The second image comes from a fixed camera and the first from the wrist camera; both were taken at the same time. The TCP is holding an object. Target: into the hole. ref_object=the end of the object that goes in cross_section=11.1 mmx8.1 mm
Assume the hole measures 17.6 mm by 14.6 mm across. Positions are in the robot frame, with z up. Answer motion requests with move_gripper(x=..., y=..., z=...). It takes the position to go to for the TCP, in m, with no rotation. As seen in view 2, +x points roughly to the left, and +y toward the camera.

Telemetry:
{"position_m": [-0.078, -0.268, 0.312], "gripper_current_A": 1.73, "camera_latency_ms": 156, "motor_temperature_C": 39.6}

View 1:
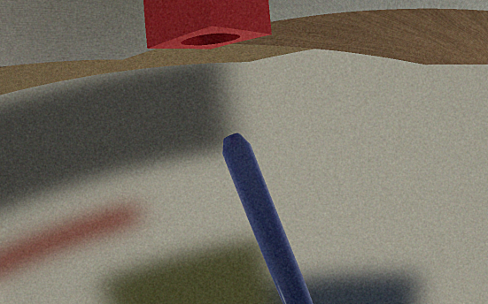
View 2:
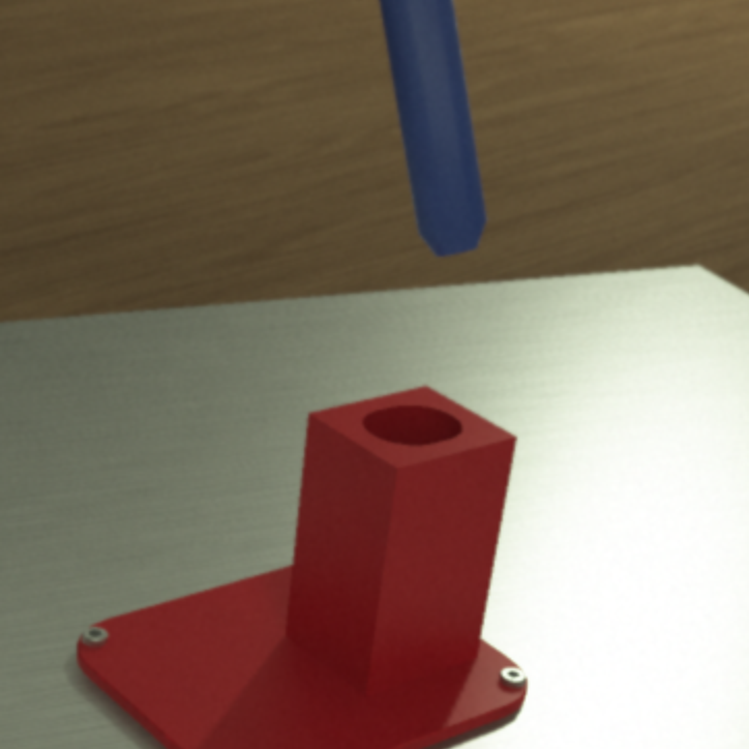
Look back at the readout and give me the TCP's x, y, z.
[-0.078, -0.268, 0.312]

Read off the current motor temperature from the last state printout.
39.6 C

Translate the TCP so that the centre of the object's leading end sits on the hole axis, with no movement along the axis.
move_gripper(x=-0.075, y=-0.265, z=0.312)
